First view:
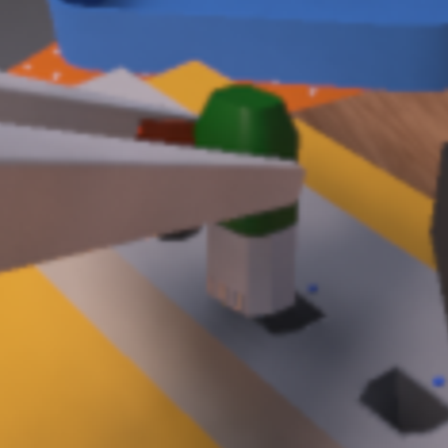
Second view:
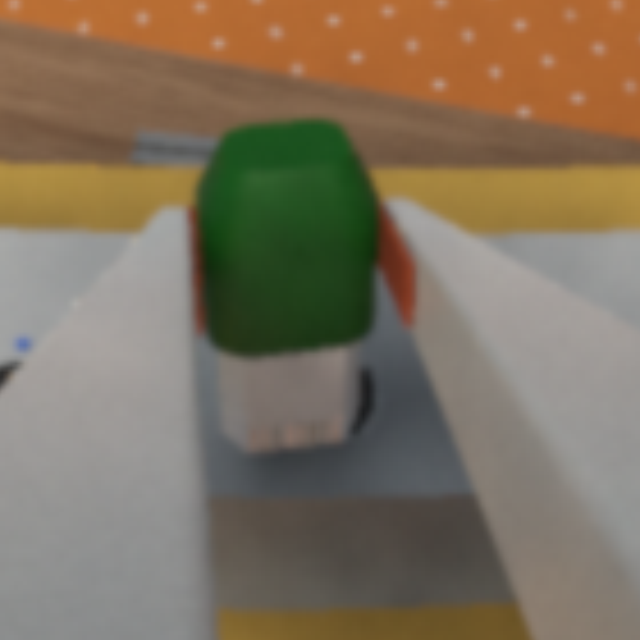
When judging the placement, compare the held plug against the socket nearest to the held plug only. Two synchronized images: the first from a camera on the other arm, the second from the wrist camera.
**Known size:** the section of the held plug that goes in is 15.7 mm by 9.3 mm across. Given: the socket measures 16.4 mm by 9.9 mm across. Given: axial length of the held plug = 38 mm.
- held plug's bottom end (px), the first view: (246, 297)
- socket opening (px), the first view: (279, 307)
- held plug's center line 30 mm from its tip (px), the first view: (246, 142)
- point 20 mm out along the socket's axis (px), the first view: (266, 215)
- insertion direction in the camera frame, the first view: [0.12, 0.83, 0.55]
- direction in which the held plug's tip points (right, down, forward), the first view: [0.00, 0.91, 0.42]
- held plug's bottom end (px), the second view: (289, 420)
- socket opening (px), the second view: (308, 401)
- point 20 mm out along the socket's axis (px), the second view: (320, 297)
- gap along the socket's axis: 3 mm
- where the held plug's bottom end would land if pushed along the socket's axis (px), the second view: (287, 435)
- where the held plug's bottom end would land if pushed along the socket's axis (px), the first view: (248, 312)
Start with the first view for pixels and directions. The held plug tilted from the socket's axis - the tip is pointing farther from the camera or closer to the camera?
closer
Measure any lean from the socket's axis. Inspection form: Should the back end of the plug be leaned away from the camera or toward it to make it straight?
The back end should be leaned 8° toward the camera.
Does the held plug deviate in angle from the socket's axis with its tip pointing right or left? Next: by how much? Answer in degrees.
left, 8 degrees
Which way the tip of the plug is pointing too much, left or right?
It points too much to the left.
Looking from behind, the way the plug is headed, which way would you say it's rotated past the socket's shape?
Counterclockwise.
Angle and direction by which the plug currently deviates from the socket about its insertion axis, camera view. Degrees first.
7° counterclockwise
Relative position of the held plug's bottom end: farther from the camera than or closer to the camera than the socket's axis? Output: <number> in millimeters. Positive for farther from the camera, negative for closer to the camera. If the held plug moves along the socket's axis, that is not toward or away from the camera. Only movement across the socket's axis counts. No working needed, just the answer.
0
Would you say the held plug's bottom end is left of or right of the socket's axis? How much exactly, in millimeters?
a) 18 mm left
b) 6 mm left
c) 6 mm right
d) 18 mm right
b
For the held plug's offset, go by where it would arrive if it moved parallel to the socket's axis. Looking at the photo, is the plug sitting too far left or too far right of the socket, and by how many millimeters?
Too far left, 6 mm
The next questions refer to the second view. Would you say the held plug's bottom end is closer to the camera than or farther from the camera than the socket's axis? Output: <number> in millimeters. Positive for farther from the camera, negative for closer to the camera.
-5
